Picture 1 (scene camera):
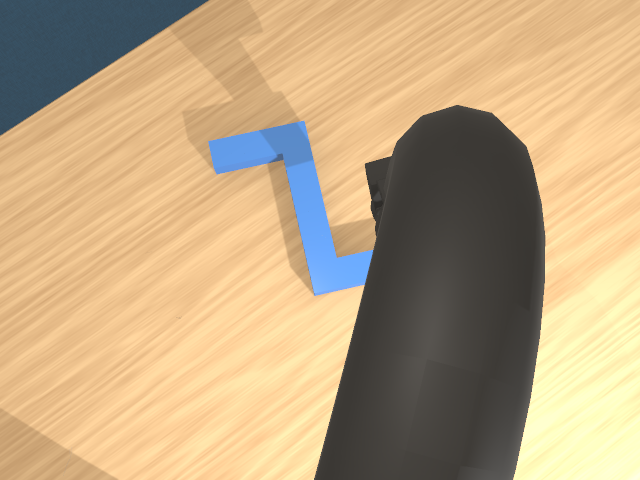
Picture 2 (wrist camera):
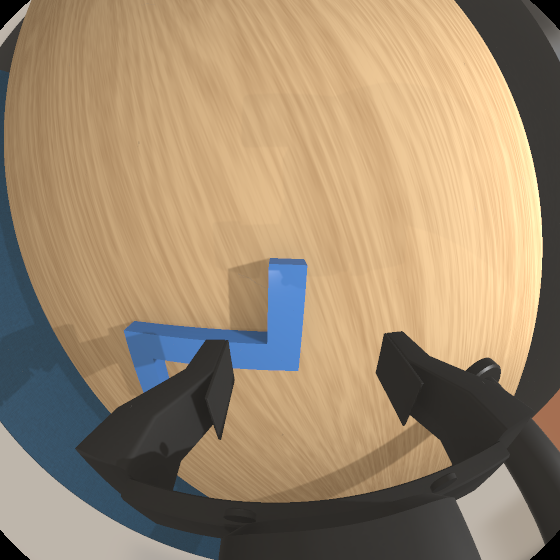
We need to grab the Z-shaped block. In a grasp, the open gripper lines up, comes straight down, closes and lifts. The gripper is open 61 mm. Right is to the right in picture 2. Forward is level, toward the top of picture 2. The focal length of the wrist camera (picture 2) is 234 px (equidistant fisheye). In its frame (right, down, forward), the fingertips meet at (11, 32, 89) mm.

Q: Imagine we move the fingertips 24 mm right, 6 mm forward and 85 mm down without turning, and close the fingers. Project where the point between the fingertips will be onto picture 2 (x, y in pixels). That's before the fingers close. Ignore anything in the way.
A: (327, 282)

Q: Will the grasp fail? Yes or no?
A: Yes

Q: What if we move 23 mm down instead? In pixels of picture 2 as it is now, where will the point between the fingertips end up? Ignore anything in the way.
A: (303, 332)

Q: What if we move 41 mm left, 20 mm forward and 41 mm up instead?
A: (148, 390)

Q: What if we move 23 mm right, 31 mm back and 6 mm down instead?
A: (348, 398)

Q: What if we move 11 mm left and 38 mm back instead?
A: (281, 420)
